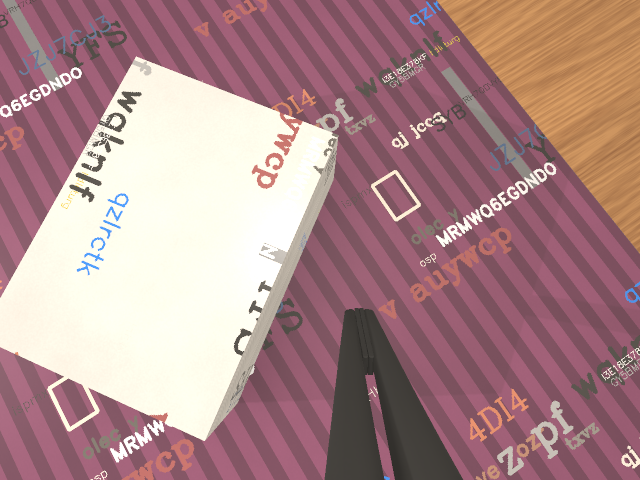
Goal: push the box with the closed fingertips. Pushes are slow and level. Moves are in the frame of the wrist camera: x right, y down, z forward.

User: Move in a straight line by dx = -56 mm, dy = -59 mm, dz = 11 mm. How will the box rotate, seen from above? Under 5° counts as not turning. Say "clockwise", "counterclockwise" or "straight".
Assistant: counterclockwise
